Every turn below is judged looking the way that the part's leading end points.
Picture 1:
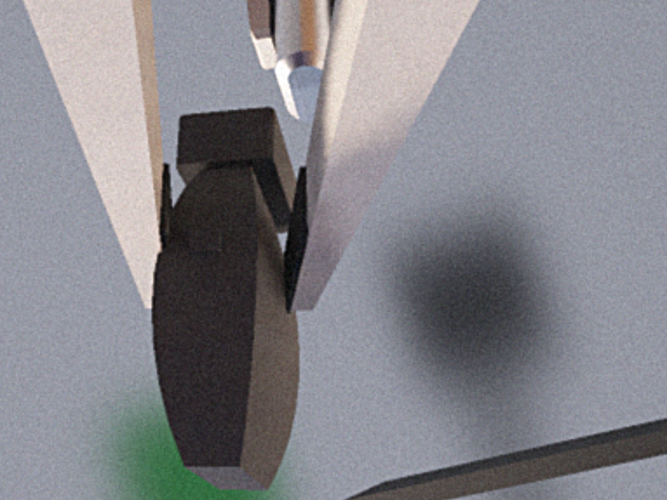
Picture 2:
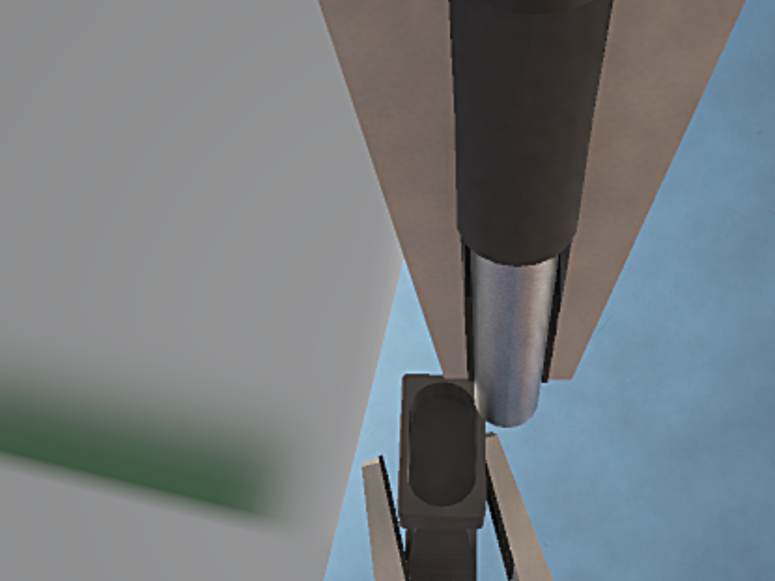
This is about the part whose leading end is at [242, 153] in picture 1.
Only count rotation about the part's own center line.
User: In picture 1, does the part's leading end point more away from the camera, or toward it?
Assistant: away
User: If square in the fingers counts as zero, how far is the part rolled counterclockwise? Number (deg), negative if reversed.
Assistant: +14
